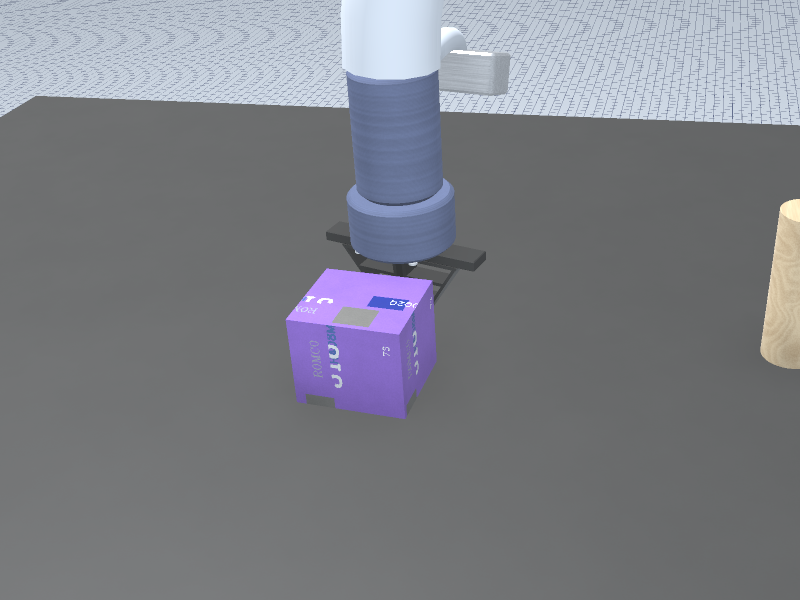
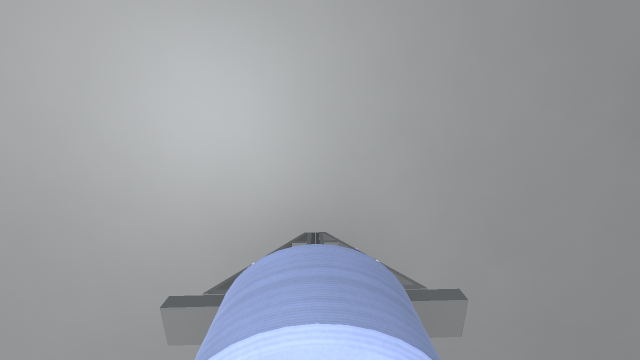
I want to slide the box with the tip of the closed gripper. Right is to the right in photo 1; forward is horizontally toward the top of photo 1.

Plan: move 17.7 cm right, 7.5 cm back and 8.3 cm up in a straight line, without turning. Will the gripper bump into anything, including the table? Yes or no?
No
